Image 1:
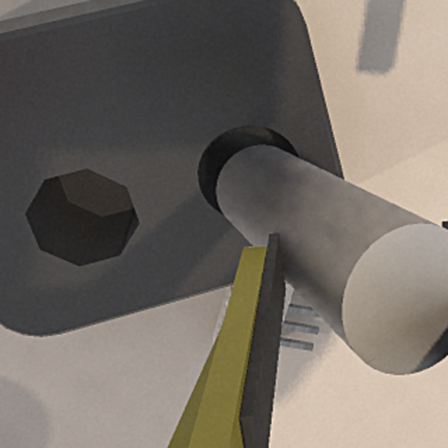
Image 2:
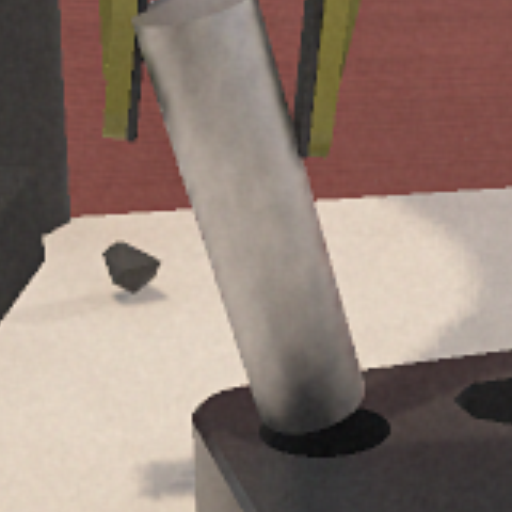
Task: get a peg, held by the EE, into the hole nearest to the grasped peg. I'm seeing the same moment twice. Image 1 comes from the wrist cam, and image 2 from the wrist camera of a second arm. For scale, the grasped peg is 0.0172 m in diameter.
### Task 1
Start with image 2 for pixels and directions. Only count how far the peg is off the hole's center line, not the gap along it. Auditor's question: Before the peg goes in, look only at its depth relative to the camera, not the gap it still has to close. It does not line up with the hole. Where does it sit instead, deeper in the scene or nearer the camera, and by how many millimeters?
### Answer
Deeper in the scene, 1 mm
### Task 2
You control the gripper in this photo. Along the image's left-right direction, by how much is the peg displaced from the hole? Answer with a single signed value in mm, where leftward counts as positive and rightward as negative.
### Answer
+2 mm
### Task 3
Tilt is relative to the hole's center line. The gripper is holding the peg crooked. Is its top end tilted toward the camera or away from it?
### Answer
toward
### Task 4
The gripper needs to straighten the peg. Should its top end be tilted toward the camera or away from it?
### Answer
away
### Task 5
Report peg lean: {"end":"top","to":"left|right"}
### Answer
{"end":"top","to":"left"}
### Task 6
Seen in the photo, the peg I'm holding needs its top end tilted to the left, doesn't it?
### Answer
No
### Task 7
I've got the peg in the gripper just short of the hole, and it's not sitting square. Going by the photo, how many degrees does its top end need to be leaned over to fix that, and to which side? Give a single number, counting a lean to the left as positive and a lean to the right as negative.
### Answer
-13.1°
